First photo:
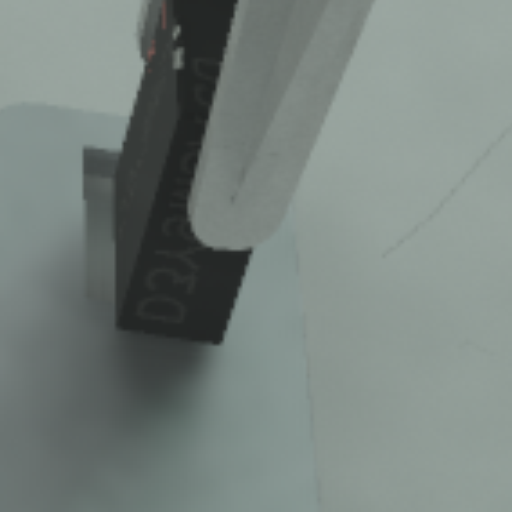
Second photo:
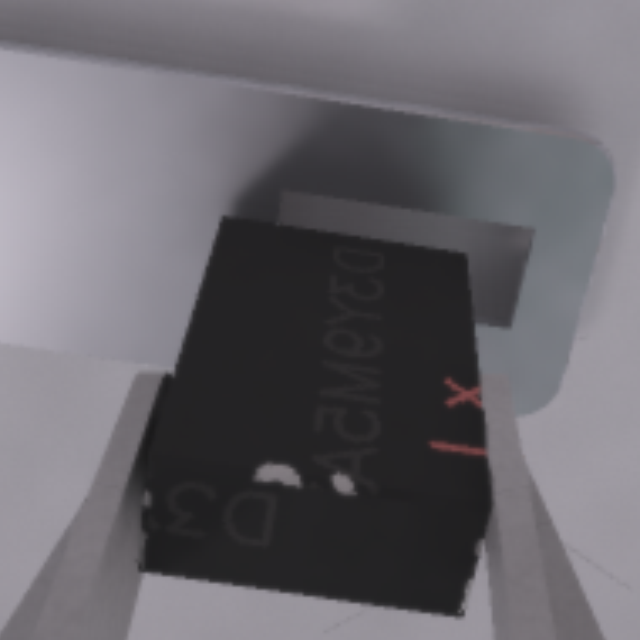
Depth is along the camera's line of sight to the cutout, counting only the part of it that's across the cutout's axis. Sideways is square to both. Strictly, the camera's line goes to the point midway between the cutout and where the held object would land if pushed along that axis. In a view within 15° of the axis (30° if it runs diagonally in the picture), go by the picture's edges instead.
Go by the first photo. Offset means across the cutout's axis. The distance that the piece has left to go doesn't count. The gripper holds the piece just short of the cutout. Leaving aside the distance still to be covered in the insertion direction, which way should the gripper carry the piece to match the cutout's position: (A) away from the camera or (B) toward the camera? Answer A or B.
A
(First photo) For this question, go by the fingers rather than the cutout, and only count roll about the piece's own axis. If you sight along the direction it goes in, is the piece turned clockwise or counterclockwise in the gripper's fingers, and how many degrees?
Clockwise, 9.7 degrees
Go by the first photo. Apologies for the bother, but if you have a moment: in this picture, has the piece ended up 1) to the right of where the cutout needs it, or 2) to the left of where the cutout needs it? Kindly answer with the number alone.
1
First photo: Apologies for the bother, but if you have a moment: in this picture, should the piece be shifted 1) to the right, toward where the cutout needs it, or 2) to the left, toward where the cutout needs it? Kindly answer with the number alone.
2
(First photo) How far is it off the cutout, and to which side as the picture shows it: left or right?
4.6 mm to the right
